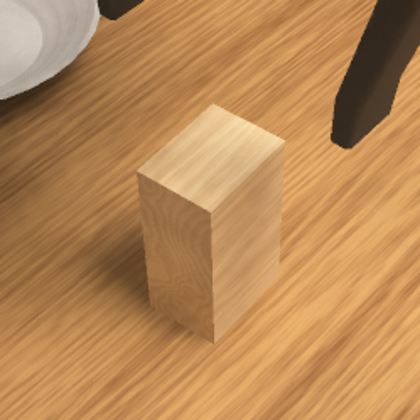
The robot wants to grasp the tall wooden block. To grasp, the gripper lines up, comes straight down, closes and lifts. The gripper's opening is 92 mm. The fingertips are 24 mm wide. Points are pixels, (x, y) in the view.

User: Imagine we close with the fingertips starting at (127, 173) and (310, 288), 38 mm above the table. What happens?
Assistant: It's held firmly, and lifts cleanly.
